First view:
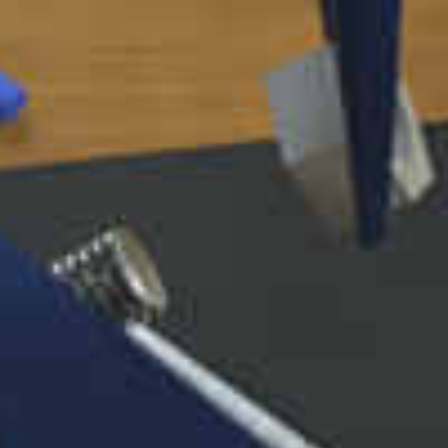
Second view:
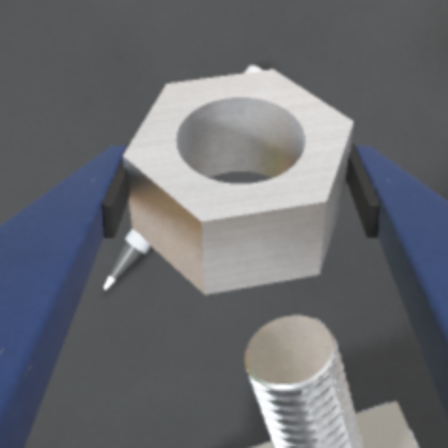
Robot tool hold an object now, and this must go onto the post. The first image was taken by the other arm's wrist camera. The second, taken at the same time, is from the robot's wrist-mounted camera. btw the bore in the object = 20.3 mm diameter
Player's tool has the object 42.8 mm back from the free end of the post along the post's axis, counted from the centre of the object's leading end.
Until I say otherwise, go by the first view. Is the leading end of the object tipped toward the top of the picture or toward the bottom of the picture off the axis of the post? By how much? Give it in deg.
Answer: up, 6 degrees
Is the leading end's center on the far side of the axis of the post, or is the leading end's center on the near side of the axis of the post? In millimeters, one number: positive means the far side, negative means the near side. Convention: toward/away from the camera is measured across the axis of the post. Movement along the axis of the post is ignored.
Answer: -4.8
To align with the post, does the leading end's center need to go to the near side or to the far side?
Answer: far side
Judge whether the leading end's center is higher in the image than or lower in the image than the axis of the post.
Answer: higher
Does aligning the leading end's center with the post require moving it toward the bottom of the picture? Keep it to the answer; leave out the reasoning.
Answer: yes
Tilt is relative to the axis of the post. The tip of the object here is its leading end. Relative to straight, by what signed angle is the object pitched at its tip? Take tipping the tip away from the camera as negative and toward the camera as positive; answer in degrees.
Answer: -14°
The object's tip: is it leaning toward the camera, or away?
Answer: away
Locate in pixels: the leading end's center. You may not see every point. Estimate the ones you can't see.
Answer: [312, 145]
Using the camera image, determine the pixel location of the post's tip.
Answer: [142, 267]
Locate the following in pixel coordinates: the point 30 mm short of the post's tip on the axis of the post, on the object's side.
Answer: [269, 194]
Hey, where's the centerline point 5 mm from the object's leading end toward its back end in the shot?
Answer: [334, 135]
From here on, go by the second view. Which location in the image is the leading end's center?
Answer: [240, 212]
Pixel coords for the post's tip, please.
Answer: [289, 349]
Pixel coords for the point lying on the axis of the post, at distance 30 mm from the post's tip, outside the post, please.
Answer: [256, 243]
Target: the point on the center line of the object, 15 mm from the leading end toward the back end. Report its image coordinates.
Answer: [240, 147]
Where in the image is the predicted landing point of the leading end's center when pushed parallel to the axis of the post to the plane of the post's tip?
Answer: [290, 373]
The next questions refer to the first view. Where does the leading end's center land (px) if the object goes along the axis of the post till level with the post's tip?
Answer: [127, 254]
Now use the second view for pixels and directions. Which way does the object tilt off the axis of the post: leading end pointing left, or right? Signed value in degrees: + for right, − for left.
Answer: -12
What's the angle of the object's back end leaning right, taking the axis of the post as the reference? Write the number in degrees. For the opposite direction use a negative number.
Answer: 12
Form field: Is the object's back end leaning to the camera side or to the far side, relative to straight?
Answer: The back end leans 9° to the camera side.
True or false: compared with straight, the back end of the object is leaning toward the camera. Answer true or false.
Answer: true
